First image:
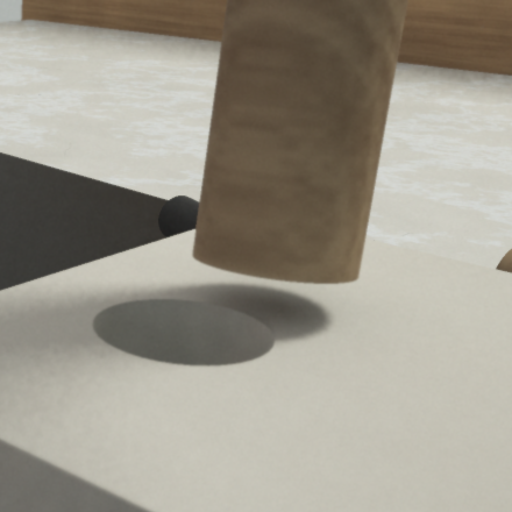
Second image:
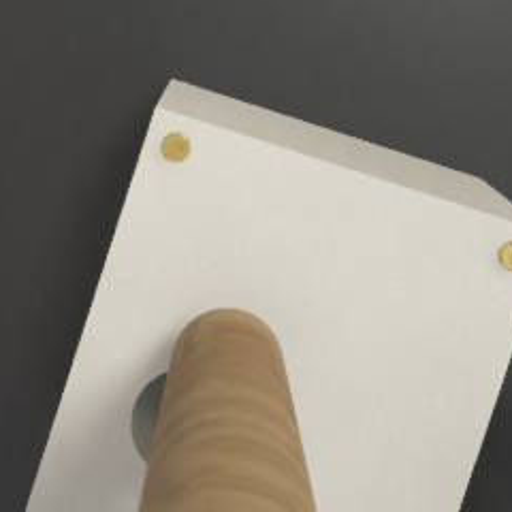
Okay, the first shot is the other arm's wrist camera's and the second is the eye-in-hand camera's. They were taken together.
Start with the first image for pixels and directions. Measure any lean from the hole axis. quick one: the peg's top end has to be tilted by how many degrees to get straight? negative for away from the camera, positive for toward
+7°

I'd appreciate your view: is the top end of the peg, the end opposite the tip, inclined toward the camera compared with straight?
No

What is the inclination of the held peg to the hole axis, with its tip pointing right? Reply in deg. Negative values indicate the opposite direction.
-2

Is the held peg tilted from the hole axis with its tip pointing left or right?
left

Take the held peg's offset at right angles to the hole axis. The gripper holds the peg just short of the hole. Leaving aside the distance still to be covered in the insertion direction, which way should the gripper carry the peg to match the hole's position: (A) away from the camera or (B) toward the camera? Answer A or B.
B

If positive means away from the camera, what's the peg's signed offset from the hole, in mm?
+11.0 mm
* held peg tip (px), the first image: (274, 265)
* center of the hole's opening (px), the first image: (182, 329)
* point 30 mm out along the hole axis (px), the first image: (210, 57)
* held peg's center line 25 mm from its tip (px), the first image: (308, 47)
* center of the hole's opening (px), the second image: (188, 424)
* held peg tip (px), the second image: (227, 366)
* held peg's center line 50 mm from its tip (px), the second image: (227, 493)
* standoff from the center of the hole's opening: 5.3 mm
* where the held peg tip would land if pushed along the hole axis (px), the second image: (227, 353)
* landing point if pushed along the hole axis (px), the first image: (268, 306)
